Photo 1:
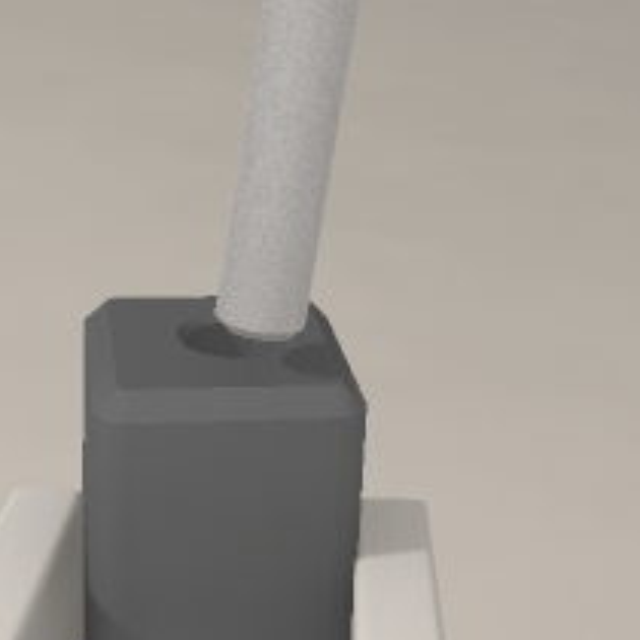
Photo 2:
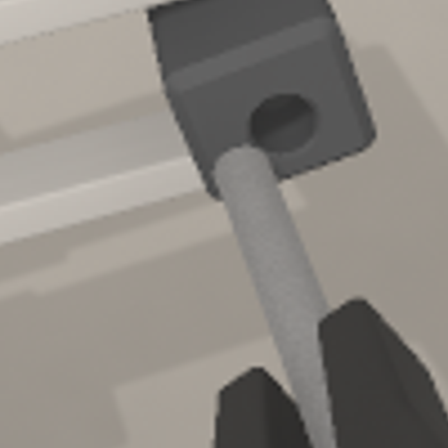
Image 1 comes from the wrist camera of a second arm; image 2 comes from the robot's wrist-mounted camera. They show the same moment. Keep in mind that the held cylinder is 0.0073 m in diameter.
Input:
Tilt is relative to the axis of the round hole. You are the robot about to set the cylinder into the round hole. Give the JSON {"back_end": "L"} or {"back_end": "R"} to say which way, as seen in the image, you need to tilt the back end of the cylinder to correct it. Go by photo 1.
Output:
{"back_end": "L"}

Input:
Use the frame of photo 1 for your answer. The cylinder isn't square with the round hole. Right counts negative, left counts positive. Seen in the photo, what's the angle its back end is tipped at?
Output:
-6.9°

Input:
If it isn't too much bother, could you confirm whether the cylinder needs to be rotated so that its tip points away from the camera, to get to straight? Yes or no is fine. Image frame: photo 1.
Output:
Yes

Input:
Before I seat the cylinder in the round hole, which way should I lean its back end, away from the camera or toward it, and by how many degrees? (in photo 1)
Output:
Toward the camera, by 3.9 degrees.

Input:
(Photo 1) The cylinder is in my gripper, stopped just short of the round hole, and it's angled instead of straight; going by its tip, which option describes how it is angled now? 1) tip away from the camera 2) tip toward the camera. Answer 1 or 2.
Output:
2

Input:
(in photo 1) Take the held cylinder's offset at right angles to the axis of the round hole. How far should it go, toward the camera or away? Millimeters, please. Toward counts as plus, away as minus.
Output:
-6.9 mm

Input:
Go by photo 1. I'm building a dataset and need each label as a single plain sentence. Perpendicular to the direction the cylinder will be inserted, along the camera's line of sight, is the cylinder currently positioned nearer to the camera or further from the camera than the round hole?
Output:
It is positioned nearer to the camera.

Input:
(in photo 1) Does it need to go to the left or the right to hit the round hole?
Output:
left

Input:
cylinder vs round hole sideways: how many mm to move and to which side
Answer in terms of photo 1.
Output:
1.8 mm, left

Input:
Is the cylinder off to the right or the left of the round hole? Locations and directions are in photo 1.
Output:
It's off to the right.
